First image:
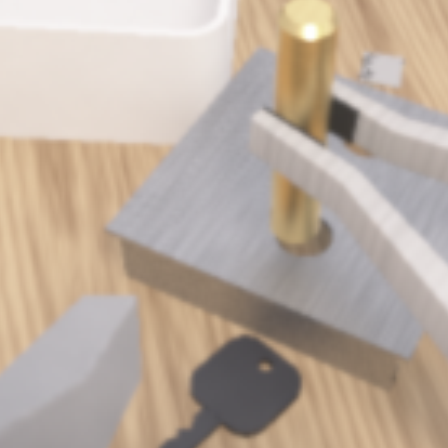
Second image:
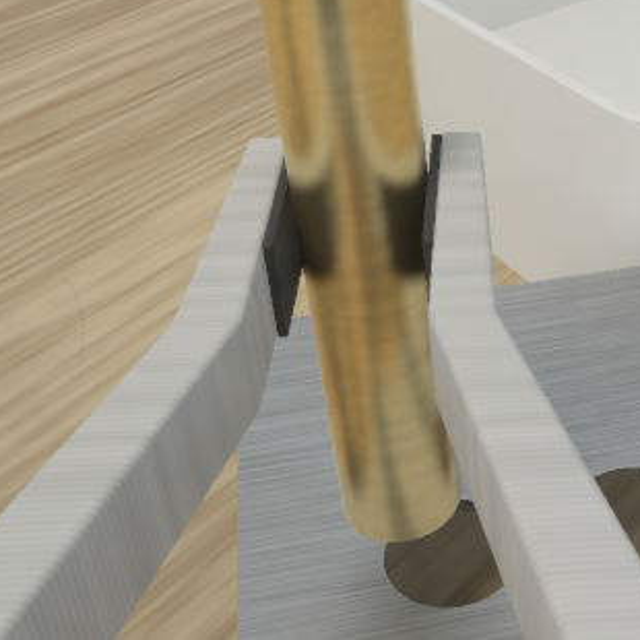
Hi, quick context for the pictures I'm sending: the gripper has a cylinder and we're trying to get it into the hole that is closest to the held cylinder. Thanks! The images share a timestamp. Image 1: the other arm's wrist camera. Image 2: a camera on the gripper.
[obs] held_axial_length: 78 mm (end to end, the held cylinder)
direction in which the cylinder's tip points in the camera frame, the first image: [-0.06, 0.62, 0.78]
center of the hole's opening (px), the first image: [304, 234]
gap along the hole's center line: 7.8 mm

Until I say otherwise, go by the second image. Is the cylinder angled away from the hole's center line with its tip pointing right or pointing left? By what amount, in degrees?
1° right

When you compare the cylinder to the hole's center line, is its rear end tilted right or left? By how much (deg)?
1° left
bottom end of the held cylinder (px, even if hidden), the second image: [404, 507]

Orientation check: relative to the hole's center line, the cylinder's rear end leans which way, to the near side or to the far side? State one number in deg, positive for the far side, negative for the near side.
0
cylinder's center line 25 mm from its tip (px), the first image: [298, 169]
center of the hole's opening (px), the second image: [453, 551]
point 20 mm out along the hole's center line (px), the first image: [308, 188]
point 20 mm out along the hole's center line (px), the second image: [443, 430]
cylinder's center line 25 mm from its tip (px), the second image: [382, 348]
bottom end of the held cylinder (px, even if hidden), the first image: [294, 228]
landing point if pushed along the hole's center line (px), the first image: [293, 245]
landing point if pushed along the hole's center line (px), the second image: [408, 552]

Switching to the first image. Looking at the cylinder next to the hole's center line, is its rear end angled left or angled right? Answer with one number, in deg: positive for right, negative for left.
0

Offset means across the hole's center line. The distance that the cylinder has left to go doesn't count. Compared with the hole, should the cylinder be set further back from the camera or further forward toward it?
Further back

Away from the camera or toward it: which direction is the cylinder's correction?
Away from the camera.

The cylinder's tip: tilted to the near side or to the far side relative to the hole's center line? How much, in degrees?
2° to the far side
